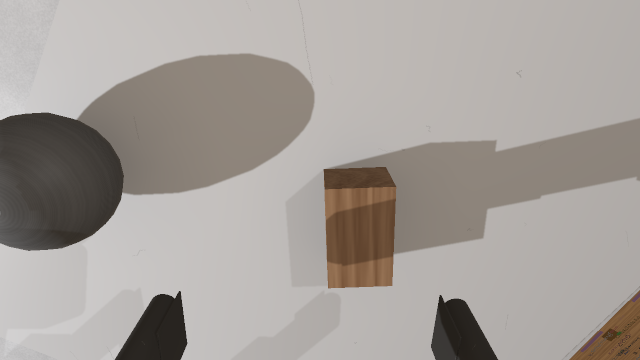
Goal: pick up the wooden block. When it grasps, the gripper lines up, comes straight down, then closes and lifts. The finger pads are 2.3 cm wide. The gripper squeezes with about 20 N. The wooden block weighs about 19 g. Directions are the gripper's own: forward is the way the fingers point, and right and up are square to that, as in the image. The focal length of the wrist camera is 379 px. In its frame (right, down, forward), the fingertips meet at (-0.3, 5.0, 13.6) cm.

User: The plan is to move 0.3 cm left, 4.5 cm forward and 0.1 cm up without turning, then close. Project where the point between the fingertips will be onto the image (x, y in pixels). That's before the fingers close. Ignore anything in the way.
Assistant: (305, 249)

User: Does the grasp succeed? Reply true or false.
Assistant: true
